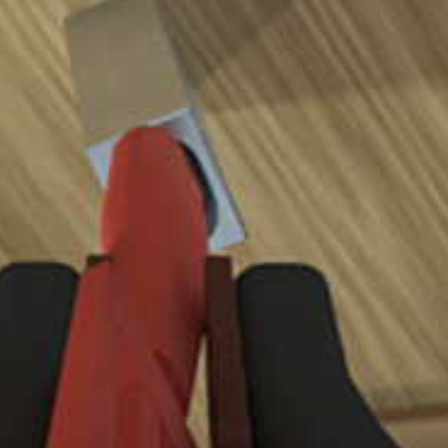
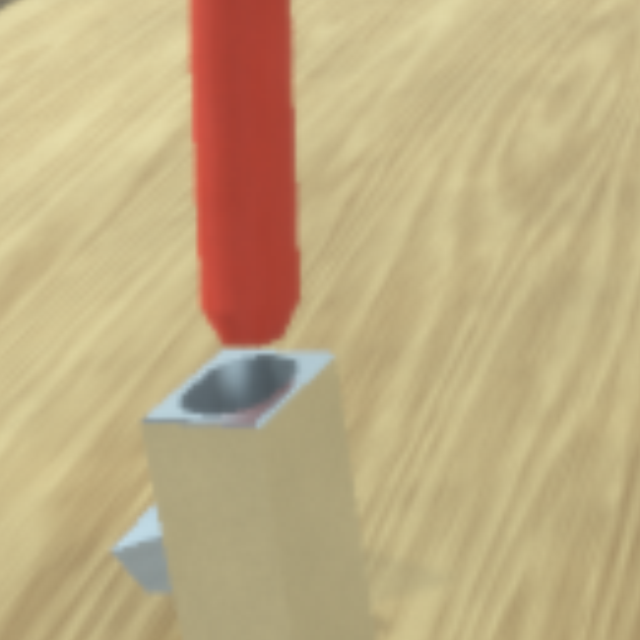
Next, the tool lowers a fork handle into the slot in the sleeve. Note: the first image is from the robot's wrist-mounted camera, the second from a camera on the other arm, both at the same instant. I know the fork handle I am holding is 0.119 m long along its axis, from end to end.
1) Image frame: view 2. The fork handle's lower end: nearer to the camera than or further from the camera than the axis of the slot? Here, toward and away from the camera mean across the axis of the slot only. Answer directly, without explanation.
Further
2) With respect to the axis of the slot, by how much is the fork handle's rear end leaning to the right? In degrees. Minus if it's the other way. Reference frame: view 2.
6
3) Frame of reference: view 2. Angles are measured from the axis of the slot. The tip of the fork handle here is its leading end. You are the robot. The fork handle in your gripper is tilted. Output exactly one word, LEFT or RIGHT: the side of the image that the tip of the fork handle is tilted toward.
LEFT
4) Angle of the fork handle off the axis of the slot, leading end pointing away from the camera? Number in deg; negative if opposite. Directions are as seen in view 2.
-12
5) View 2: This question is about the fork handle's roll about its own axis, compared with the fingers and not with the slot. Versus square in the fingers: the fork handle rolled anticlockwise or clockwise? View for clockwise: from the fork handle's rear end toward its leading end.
Anticlockwise
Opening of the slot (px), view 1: (168, 195)
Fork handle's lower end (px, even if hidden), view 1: (157, 174)
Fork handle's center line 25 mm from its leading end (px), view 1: (156, 219)
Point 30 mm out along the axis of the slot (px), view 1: (202, 313)
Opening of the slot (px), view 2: (239, 384)
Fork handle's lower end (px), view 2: (253, 341)
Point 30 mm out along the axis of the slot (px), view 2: (196, 93)
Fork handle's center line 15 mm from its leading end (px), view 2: (246, 193)
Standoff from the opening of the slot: 2.9 mm
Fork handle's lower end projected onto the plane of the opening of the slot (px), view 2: (257, 367)
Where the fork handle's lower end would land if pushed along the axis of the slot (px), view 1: (154, 165)
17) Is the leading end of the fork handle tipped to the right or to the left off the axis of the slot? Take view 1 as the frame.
Right
